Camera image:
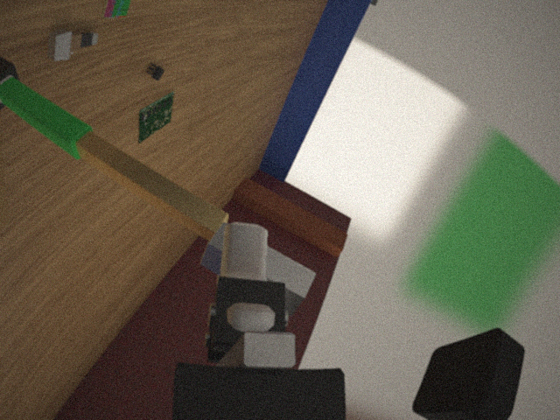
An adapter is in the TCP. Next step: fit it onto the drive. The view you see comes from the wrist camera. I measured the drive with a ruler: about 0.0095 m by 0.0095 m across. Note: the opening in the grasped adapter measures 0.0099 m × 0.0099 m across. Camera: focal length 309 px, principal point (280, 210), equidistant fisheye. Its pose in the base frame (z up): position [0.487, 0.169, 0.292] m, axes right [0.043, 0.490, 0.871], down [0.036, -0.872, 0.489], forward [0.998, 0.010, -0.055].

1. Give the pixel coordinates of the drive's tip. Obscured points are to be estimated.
(221, 229)
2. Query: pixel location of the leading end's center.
(214, 242)
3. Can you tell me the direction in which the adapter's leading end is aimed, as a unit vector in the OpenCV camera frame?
[-0.87, -0.49, 0.05]
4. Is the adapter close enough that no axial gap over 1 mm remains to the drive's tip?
yes
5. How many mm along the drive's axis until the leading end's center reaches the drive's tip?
0 mm
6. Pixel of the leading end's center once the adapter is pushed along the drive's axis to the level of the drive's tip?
(213, 242)
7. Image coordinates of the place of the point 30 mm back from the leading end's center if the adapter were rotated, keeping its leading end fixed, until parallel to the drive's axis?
(285, 283)
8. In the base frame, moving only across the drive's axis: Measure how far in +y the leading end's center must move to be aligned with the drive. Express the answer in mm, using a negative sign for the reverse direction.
5
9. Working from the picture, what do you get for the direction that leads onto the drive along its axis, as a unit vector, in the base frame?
[0.00, 0.00, -1.00]
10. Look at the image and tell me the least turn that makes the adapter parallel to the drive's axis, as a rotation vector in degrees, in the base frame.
[0, 0, 0]
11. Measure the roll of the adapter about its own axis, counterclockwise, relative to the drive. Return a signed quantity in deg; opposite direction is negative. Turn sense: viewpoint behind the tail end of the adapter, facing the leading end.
0
